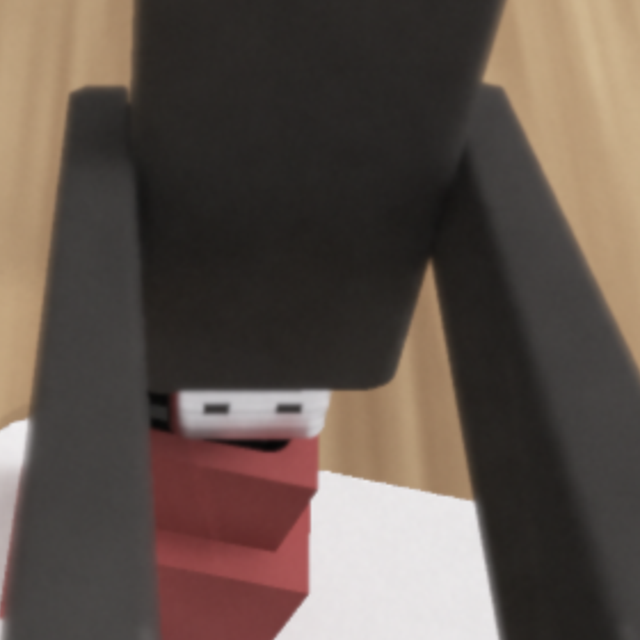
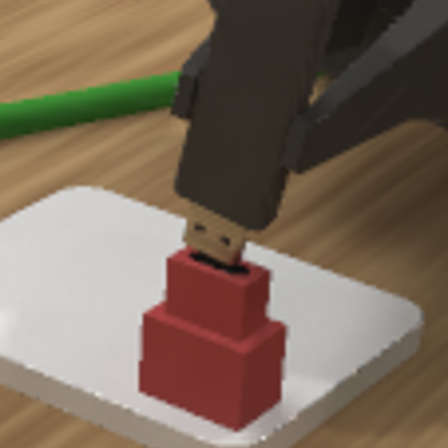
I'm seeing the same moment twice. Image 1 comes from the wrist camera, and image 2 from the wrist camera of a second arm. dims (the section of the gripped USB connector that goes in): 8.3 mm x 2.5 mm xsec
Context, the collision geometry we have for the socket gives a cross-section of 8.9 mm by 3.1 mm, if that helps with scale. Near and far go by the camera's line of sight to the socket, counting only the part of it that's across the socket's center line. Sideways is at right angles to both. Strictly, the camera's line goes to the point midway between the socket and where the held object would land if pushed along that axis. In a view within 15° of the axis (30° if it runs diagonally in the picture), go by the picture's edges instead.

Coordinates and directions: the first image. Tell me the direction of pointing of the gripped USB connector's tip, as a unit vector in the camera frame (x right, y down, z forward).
[0.01, 0.68, 0.73]
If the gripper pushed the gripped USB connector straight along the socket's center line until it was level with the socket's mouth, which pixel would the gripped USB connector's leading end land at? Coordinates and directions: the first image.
(240, 427)
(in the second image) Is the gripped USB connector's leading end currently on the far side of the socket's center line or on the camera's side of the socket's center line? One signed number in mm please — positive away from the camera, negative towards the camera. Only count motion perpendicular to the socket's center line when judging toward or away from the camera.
1.2
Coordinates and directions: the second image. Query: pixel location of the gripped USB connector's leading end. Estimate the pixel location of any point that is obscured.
(211, 252)
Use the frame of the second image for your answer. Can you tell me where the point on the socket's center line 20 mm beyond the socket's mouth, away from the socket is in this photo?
(231, 115)
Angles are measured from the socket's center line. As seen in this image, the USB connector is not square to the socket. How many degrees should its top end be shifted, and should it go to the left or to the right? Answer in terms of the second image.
9 degrees, to the left
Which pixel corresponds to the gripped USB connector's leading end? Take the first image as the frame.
(245, 419)
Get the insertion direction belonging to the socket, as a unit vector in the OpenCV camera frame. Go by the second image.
[-0.07, 0.84, 0.54]
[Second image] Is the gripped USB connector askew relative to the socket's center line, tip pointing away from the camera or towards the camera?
Away
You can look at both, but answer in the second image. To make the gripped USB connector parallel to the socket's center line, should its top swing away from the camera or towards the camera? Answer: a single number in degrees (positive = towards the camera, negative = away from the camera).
-6
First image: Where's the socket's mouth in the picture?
(211, 415)
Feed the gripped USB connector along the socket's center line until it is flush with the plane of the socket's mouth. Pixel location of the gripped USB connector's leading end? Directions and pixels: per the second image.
(210, 258)
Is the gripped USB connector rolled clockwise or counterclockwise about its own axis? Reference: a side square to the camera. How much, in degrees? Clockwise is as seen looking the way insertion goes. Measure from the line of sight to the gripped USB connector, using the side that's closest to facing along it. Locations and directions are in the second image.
Can't tell exactly from this view: somewhere between 34 degrees clockwise and 6 degrees clockwise. A closer look or another angle would help.
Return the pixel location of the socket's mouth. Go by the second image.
(219, 263)
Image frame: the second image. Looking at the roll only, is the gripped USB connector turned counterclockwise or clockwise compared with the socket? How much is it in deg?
Counterclockwise, 7 degrees
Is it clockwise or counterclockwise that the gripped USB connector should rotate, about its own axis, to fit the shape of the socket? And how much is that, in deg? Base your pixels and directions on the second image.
Clockwise, 7 degrees
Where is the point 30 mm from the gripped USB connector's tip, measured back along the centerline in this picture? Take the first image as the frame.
(309, 18)
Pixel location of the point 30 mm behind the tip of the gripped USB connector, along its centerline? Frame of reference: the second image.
(267, 42)
